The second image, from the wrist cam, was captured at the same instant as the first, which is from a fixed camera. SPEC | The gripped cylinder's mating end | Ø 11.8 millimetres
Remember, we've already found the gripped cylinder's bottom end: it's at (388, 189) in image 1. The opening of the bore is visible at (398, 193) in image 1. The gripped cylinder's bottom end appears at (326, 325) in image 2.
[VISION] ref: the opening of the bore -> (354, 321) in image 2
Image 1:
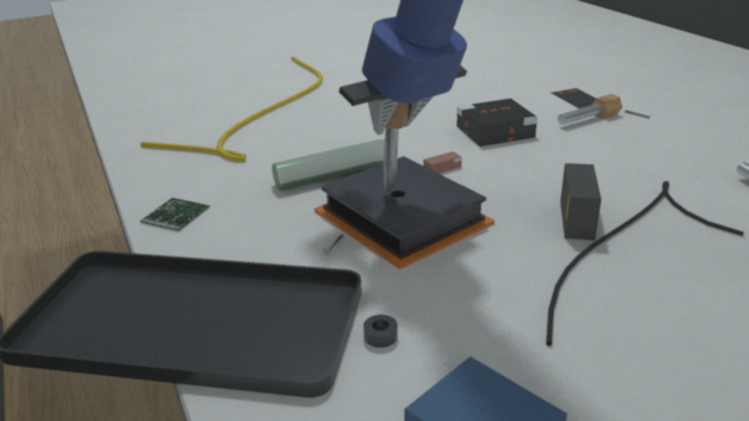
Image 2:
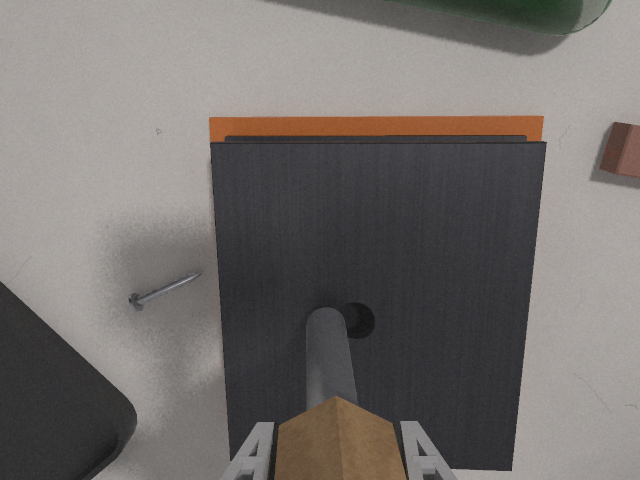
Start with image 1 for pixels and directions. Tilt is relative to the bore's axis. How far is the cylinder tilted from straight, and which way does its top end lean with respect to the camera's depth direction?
3 degrees, top end away from the camera
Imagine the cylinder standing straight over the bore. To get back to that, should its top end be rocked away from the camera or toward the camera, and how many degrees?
Toward the camera, 3 degrees.
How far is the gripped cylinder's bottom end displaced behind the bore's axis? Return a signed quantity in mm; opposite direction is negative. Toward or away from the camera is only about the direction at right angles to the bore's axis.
-4.0
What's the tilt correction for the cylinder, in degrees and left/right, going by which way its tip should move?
4° right
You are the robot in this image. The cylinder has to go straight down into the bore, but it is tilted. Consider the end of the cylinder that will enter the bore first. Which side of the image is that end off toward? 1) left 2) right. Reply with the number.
1
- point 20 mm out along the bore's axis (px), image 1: (397, 173)
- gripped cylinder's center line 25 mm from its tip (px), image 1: (390, 162)
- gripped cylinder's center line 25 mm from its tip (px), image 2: (329, 366)
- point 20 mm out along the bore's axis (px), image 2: (354, 351)
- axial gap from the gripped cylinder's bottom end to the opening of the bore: 7.1 mm
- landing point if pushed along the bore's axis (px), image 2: (327, 315)
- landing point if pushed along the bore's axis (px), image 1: (389, 196)
